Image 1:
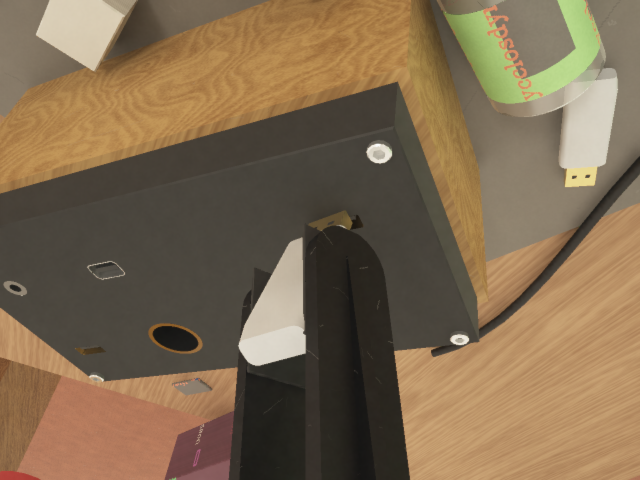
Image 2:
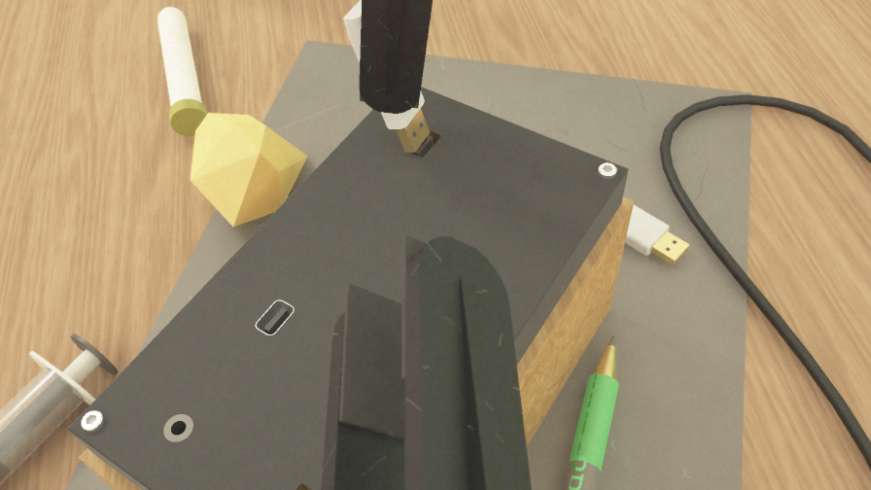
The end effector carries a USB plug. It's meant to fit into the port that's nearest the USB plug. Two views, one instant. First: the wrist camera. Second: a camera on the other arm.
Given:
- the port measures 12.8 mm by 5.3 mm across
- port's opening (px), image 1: [339, 224]
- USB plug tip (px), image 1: [330, 223]
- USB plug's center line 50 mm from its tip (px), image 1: [280, 334]
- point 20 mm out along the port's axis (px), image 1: [331, 280]
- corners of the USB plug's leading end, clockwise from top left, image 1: [308, 223], [345, 209], [353, 223], [315, 236]
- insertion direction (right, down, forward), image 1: [0.13, -0.74, 0.66]
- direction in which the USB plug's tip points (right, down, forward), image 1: [0.22, -0.49, 0.84]
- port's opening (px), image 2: [426, 144]
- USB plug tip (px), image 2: [417, 142]
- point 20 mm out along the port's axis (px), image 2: [422, 102]
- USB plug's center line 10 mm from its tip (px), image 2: [408, 119]
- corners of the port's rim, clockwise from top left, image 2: [429, 130], [442, 135], [422, 158], [410, 152]
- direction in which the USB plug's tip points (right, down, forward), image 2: [0.31, 0.71, 0.63]
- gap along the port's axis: 1.1 mm
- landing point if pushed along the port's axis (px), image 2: [418, 144]
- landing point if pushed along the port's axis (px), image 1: [330, 220]
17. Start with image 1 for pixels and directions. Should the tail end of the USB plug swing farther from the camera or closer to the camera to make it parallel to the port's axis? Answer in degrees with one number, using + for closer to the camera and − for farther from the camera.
-17
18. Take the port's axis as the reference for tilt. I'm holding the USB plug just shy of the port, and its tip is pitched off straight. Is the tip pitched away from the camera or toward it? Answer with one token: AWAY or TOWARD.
AWAY
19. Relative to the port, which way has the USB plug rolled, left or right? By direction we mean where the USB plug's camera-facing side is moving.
left
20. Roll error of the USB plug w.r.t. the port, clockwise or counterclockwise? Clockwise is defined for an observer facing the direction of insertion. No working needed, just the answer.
counterclockwise
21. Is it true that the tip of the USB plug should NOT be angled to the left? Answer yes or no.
no
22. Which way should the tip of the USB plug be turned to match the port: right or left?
Left
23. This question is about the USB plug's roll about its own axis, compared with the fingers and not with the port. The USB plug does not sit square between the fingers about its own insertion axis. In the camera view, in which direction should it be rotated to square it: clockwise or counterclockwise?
Counterclockwise
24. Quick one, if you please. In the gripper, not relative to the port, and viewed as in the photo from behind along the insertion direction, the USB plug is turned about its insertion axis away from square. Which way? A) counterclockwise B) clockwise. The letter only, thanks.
B
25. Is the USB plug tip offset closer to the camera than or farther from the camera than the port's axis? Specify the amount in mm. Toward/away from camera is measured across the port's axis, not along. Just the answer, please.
closer, 1.3 mm
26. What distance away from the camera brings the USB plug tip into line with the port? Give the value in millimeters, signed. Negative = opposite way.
+1.3
